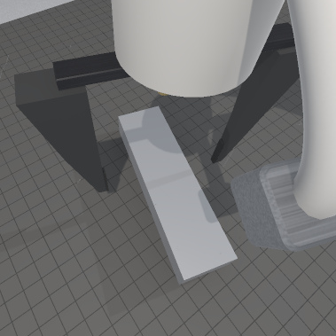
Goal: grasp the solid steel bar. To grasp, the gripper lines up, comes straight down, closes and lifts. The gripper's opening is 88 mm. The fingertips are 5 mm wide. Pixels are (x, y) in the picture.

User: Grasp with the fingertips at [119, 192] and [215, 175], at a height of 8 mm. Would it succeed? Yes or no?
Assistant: Yes
